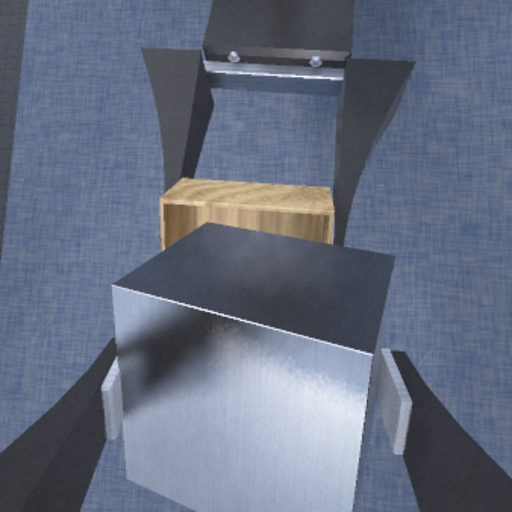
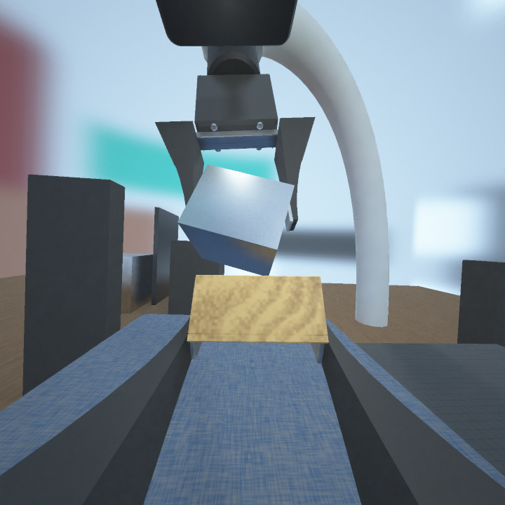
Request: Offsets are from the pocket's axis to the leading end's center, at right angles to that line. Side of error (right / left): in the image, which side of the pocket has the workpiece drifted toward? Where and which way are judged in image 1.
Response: Right

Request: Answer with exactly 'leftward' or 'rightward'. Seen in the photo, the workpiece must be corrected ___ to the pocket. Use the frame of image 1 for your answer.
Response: leftward

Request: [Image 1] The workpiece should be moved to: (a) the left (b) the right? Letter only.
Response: a

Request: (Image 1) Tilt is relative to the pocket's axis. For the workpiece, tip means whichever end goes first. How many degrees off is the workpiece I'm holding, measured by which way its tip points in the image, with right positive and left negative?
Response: 16°

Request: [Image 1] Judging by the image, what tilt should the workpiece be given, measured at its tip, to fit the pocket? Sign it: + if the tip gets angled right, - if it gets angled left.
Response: -16°

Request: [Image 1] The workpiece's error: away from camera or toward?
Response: Toward the camera.
